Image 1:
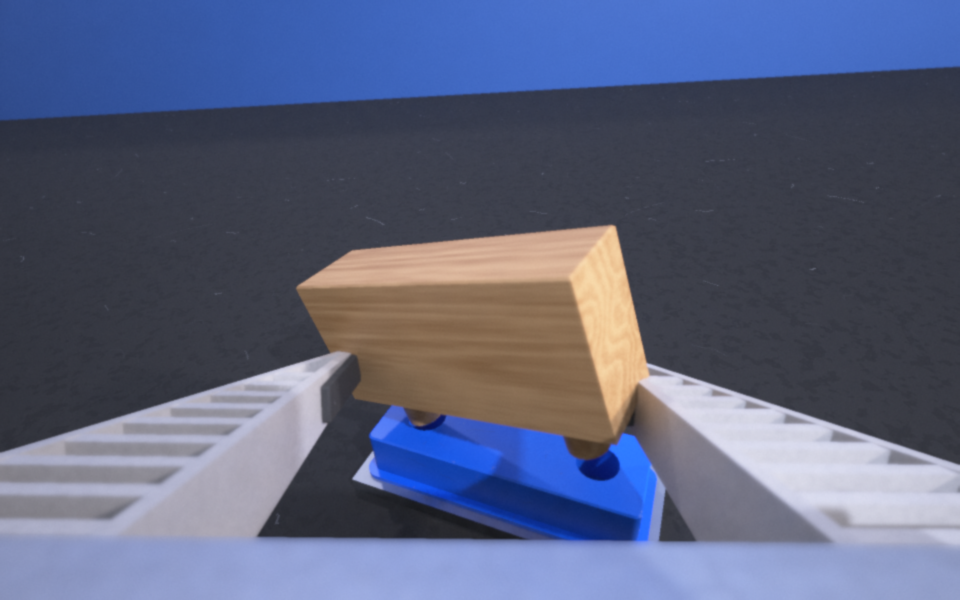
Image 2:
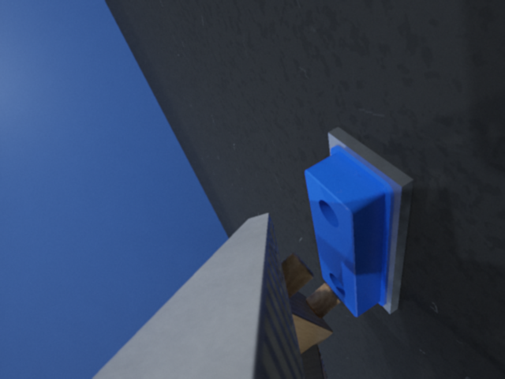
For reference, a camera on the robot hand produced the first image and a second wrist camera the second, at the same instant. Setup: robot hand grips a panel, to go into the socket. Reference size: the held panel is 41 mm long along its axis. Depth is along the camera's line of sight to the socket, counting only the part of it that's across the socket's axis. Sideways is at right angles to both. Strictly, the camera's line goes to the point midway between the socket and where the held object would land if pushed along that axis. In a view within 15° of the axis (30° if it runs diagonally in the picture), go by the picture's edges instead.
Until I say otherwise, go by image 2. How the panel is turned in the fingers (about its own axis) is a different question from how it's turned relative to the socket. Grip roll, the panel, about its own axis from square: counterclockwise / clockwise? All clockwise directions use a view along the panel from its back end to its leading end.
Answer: Clockwise
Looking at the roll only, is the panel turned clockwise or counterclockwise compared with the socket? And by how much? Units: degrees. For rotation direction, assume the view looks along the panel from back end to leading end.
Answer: Clockwise, 9°
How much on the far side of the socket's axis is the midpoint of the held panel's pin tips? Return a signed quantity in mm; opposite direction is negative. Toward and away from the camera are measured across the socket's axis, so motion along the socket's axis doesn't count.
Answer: -3
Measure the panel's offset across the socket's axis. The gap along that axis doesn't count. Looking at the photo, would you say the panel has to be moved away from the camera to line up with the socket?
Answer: Yes
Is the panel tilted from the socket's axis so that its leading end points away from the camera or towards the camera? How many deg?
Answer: Towards, 15°
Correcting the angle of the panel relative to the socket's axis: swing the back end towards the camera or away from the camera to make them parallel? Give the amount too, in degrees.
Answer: Towards, 15°
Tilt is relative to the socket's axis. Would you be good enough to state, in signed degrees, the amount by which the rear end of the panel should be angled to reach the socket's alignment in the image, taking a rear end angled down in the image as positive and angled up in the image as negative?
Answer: -8°
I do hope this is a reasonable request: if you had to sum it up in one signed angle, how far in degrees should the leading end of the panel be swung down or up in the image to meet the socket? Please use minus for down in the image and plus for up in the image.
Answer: -8°
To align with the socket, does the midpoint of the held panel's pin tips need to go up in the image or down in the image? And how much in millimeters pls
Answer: Up, 5 mm
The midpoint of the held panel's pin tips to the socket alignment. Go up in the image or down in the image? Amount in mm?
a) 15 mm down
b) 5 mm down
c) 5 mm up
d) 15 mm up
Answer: c
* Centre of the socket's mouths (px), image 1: (507, 438)
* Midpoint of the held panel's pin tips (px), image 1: (498, 428)
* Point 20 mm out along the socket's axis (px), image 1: (504, 373)
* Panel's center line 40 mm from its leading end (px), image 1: (434, 266)
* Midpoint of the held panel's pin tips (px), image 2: (321, 279)
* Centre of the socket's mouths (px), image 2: (333, 253)
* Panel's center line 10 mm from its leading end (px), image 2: (298, 299)
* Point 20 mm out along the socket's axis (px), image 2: (284, 284)
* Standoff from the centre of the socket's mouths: 9 mm
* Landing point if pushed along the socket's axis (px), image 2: (344, 264)
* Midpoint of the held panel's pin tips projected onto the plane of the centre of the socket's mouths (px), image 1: (500, 457)
